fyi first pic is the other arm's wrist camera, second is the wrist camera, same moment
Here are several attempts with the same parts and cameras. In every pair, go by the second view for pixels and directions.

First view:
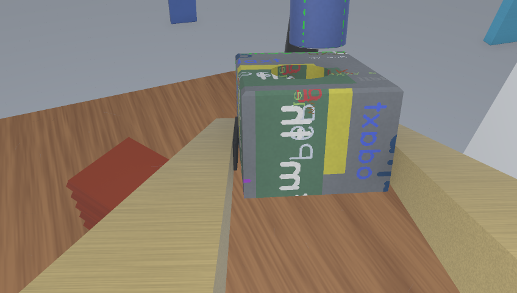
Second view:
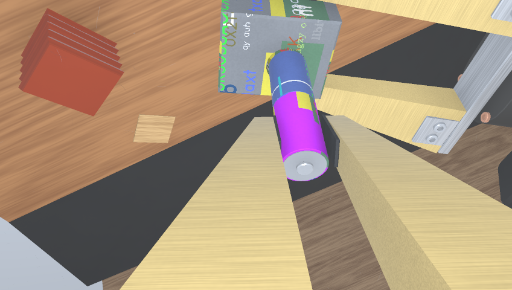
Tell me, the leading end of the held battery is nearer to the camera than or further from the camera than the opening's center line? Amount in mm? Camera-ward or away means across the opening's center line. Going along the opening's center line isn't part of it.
4.2 mm nearer

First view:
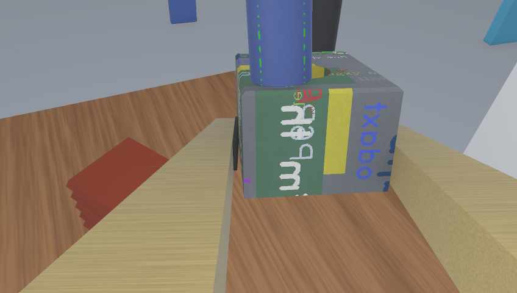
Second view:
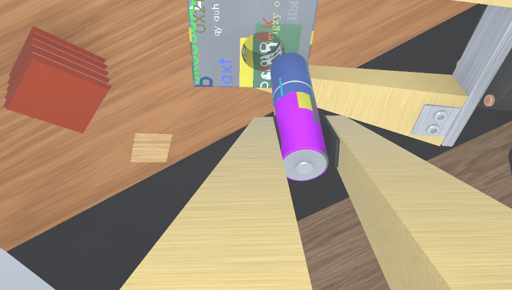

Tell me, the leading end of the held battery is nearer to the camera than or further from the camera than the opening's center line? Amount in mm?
8.5 mm further

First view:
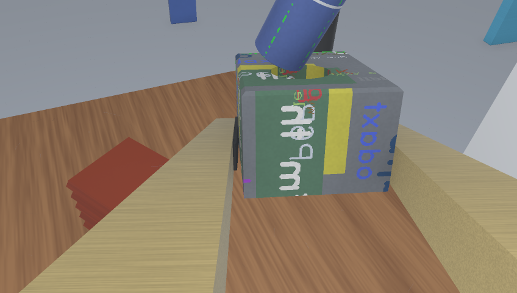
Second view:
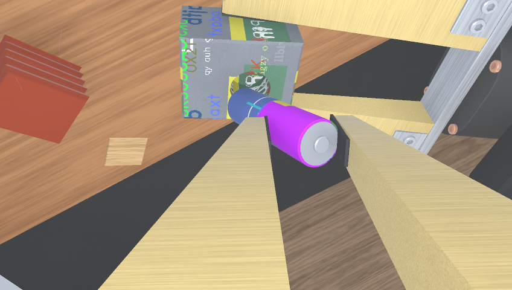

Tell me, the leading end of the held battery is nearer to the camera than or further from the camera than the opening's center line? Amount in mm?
4.7 mm further
